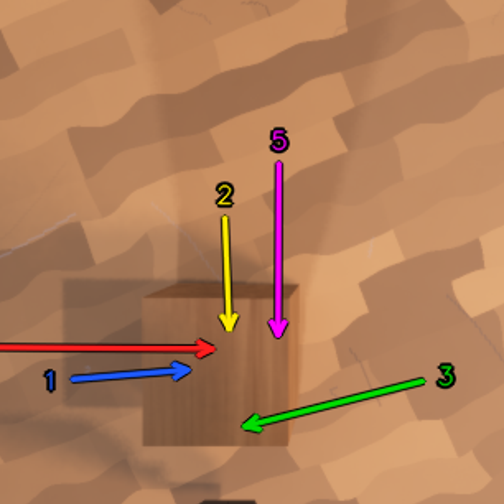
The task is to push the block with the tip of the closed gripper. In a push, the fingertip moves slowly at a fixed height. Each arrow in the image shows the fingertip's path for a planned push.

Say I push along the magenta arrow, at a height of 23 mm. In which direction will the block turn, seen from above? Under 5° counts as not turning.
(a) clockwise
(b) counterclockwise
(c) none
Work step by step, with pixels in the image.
The push goes from (278, 163) to (278, 335).
In the image, it goes mostly down.
The center of mass is at (227, 358). Projected to the push's height, it's at (219, 367).
The push's line passes right of the center of mass.
Pushing down, right of the center of mass, turns it clockwise.
Answer: a
